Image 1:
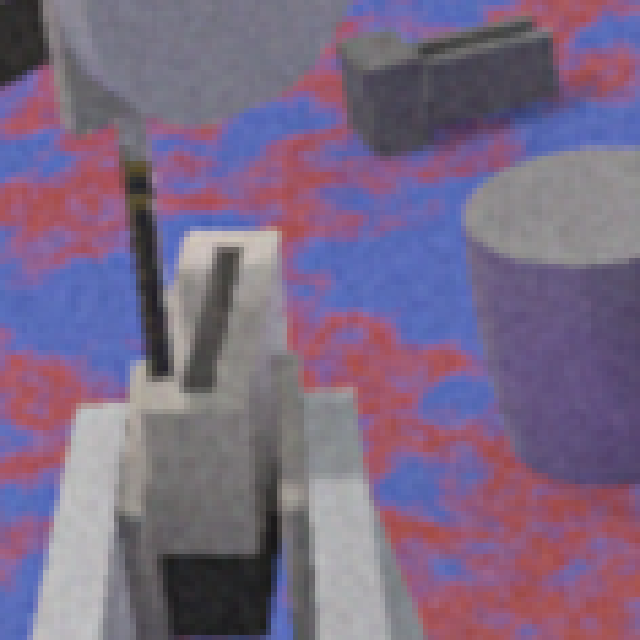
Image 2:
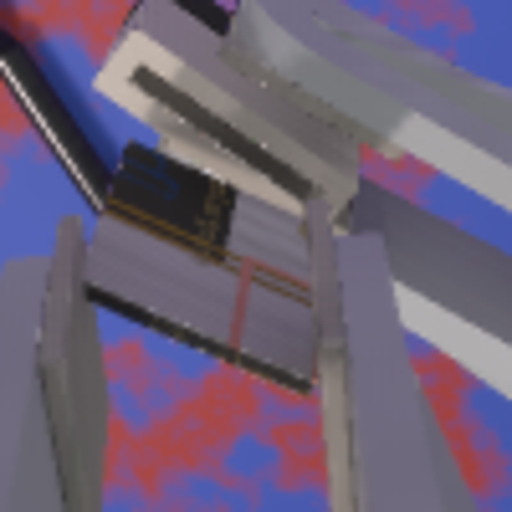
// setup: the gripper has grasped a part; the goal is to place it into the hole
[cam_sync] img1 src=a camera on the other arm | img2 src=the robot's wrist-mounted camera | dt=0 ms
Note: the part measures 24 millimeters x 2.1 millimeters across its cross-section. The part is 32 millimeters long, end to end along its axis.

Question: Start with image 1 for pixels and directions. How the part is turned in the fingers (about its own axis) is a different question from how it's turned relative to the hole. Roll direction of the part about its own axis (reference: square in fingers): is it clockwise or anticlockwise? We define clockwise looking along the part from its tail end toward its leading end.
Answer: clockwise
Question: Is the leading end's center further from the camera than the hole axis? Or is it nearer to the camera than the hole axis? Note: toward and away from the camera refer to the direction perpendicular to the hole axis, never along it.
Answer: nearer
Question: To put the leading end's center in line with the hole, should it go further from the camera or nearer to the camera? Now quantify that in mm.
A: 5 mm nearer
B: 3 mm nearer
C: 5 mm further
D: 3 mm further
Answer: D
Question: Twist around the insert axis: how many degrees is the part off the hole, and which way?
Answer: 11°, counterclockwise
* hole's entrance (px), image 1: (213, 313)
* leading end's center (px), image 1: (155, 304)
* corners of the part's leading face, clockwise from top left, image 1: (137, 238), (161, 235), (176, 380), (148, 383)
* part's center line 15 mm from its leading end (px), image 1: (135, 138)
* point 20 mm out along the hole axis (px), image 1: (191, 93)
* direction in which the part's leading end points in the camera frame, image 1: [0.05, 0.93, 0.35]
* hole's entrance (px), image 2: (226, 136)
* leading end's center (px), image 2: (226, 191)
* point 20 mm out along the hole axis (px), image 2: (205, 216)
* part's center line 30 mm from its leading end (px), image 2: (197, 329)
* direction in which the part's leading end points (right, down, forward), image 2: [0.02, -0.23, 0.97]
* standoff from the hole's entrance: 3 mm
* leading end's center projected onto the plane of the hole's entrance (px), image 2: (229, 180)
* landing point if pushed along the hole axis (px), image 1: (159, 334)
